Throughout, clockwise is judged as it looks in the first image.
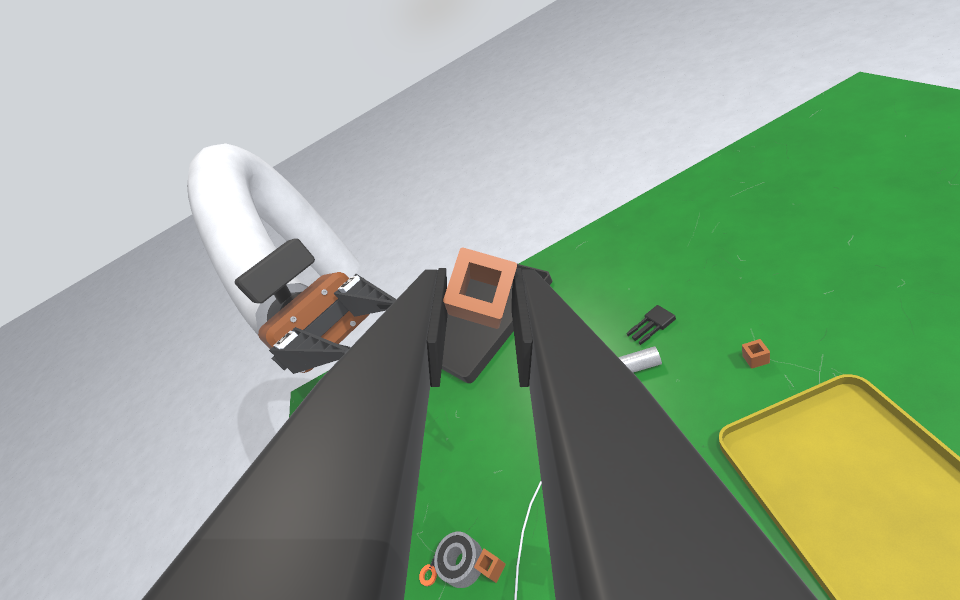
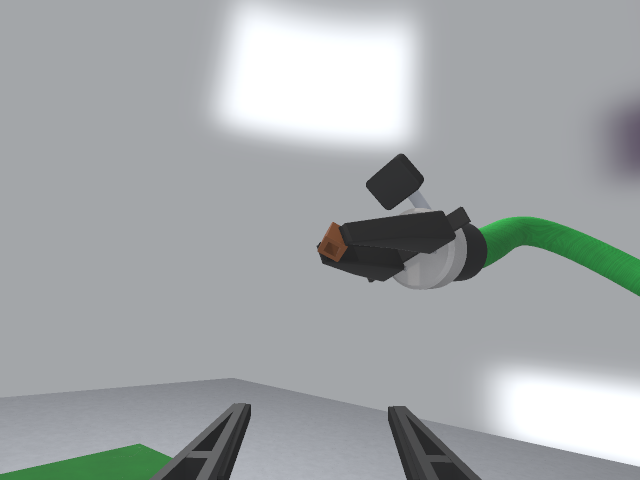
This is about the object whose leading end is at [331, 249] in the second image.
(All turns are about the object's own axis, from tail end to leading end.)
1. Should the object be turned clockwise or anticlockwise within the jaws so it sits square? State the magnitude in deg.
17° anticlockwise

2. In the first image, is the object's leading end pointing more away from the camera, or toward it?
Away

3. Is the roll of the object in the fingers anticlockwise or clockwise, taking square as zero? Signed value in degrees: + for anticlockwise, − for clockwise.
-17
